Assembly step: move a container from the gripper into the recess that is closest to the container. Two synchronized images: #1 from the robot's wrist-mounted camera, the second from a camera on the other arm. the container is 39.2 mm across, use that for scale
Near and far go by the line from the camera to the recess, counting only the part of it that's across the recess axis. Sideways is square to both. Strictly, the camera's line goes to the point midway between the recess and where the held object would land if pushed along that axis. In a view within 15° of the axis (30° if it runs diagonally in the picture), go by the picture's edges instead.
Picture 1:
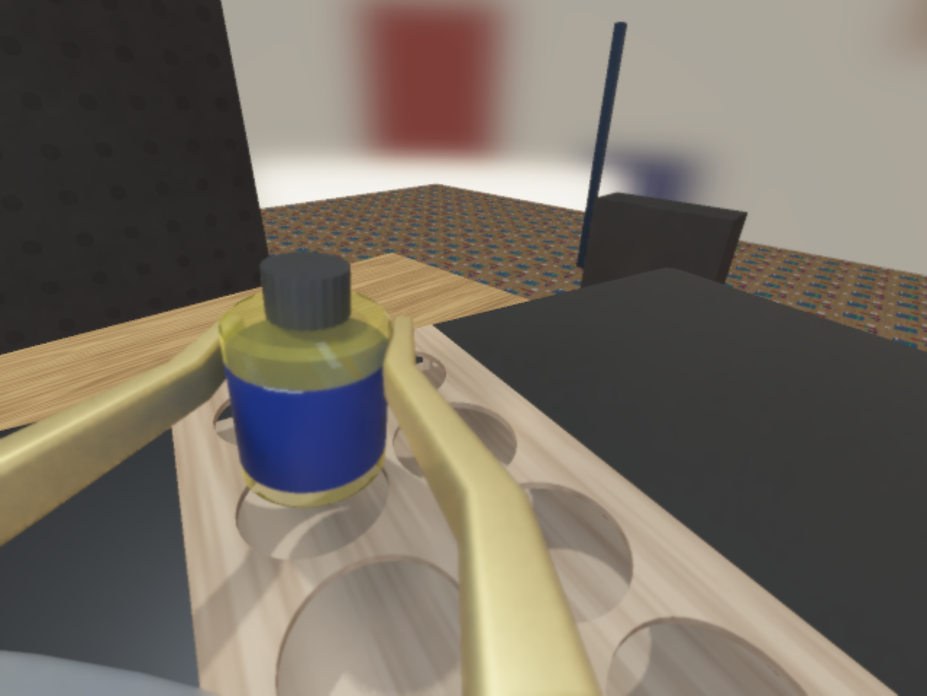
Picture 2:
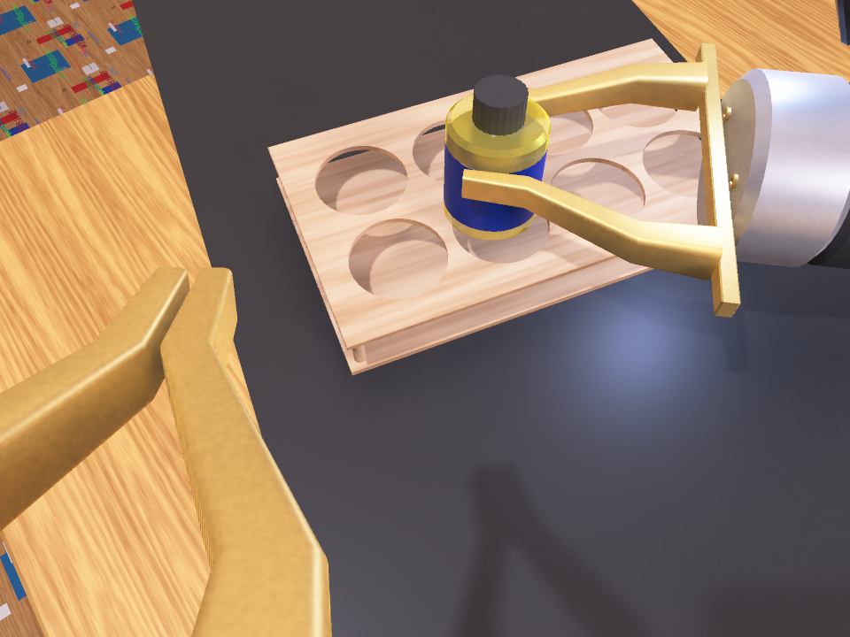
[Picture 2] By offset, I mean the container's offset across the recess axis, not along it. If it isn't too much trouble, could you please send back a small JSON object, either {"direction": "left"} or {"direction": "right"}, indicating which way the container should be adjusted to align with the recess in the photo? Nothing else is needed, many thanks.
{"direction": "right"}
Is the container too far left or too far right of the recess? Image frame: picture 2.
left
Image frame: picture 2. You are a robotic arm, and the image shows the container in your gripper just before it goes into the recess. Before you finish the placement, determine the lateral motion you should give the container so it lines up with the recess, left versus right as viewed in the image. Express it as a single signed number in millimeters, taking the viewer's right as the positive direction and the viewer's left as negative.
+5.4 mm
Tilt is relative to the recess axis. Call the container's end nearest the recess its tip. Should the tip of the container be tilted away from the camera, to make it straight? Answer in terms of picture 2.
Yes
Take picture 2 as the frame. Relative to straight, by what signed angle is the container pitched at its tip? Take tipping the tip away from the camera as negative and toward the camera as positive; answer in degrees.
+5°
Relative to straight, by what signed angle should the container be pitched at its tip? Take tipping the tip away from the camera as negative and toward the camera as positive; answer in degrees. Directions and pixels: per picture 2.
-5°
